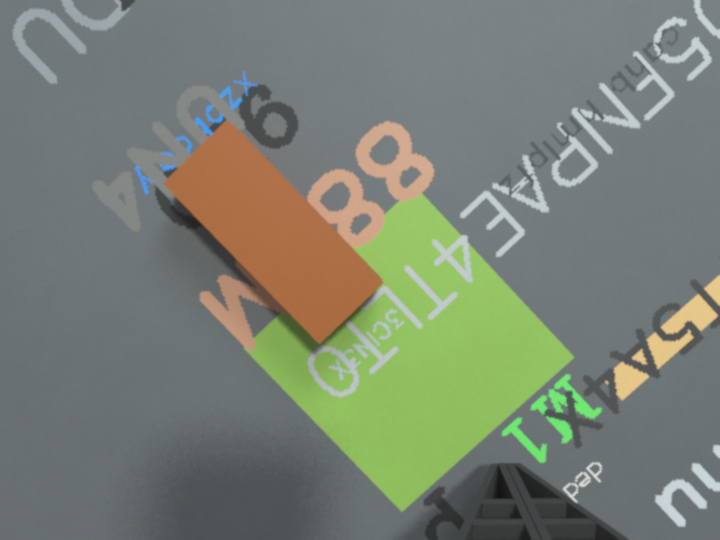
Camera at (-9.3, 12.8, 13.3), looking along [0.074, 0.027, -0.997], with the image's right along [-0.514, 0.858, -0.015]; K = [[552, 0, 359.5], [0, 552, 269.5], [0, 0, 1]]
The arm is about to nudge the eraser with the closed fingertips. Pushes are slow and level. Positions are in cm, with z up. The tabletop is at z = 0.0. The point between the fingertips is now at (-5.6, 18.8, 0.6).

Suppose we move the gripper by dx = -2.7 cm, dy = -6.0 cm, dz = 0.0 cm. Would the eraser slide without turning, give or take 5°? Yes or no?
No
